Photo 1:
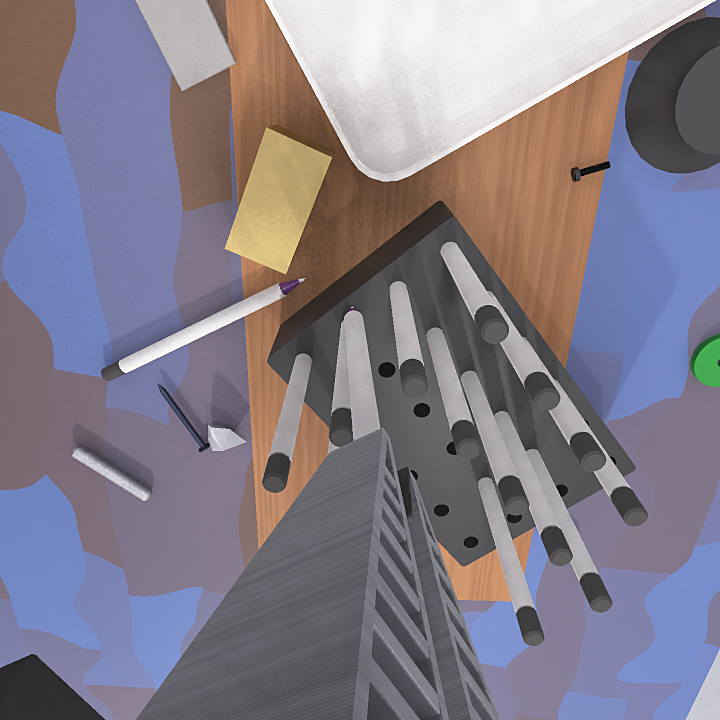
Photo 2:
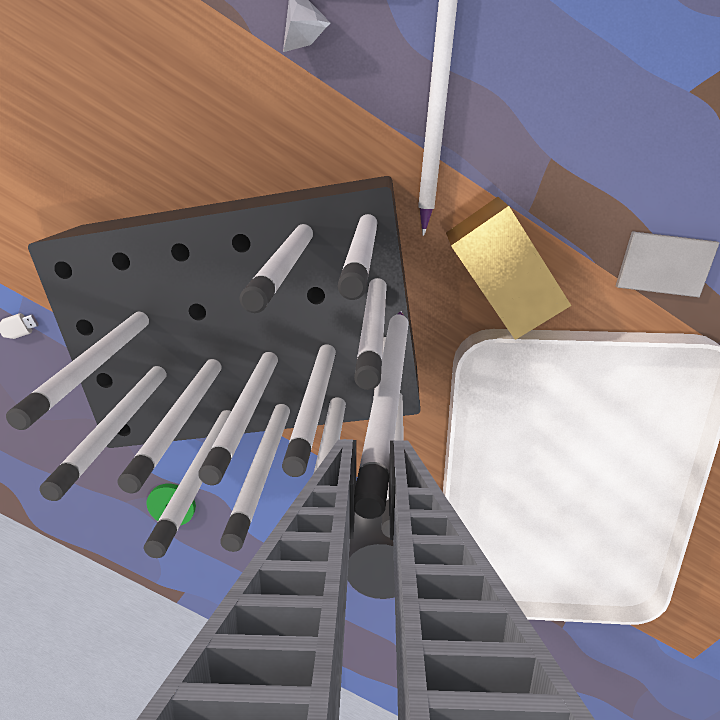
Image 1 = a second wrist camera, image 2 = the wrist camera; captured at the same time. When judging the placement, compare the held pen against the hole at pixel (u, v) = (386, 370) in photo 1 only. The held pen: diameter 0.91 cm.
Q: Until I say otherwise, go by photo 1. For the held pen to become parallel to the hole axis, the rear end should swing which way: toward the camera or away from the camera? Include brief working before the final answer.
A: Leading end at (352, 307)
50 mm back along its center line: (357, 351)
If it were straight, that would be at (349, 347)
The difference has a component of 4.3 px away from the camera
At about 2.2 px/mm, that's 4.3 / 2.2 = 2.0 mm
Its rear end leans asin(2.0 / 50) = 2° that way, so its leading end points toward the camera
Final answer: toward
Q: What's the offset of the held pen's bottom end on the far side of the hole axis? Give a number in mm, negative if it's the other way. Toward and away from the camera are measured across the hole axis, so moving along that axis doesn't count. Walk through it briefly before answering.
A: Photo 1: leading end at (352, 307), hole at (386, 370)
Photo 2: leading end at (400, 311), hole at (315, 295)
Let g be the gap along the axis, d the offset away from photo 1's camera, and s the offset to the right in photo 1
s ≈ -17.4 mm
In photo 1 it looks -32.3 mm out along the axis: 0.43 g + 0.9 d + 0.06 s = -32.3
In photo 2 it looks 41.5 mm across the axis (right is positive): -1.0 d - 0.07 s = 41.5
Solving: g = 11.6 mm, d = -40.3 mm
Final answer: -40.3
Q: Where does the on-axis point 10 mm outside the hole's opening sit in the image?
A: (387, 378)
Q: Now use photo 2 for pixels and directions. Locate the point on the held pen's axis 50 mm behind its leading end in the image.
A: (393, 354)
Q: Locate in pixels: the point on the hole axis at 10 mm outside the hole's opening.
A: (313, 301)
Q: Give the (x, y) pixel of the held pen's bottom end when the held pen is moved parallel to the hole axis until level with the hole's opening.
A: (400, 304)
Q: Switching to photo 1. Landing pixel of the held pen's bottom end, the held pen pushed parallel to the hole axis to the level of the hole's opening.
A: (352, 299)
